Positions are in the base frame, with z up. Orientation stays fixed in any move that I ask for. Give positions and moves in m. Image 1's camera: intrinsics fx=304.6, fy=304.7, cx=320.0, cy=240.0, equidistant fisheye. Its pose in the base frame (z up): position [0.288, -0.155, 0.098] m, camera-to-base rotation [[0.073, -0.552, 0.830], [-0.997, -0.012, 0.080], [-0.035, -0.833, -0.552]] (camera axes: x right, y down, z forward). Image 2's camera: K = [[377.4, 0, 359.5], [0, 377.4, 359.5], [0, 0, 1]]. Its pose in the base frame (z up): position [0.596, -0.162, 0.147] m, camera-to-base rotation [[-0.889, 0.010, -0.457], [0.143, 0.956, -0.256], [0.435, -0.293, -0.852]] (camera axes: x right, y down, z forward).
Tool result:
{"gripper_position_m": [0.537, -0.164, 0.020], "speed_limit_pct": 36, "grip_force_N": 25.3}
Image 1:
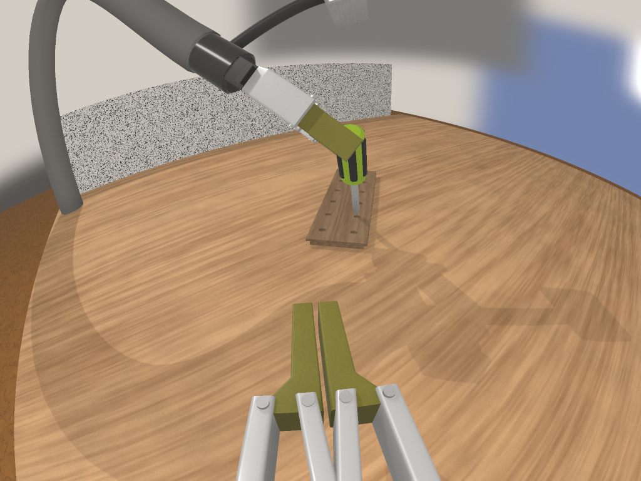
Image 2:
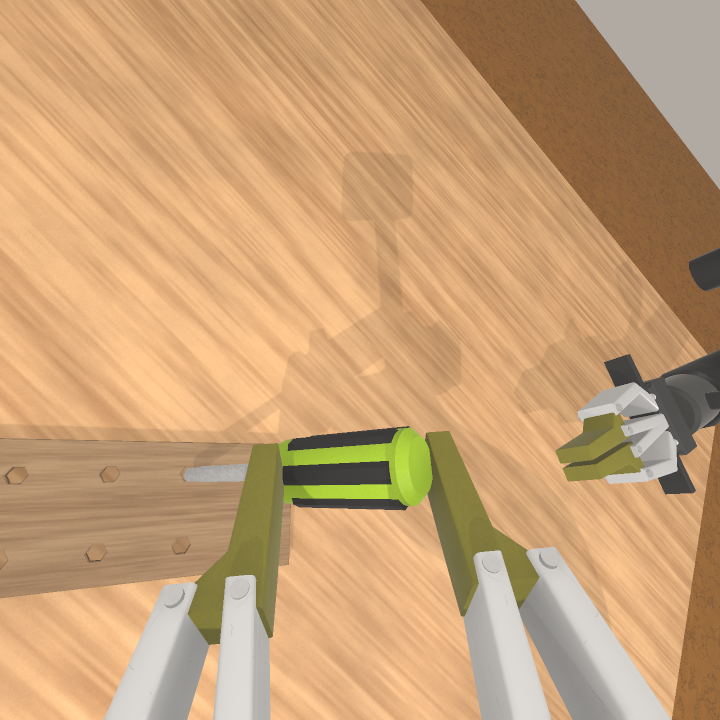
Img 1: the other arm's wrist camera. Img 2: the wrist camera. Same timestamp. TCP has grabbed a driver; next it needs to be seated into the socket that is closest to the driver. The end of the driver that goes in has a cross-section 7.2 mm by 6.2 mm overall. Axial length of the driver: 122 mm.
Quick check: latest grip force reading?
25.3 N

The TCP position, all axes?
[0.537, -0.164, 0.020]

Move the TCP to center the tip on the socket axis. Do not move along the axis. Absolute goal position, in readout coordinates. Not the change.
[0.537, -0.165, 0.020]
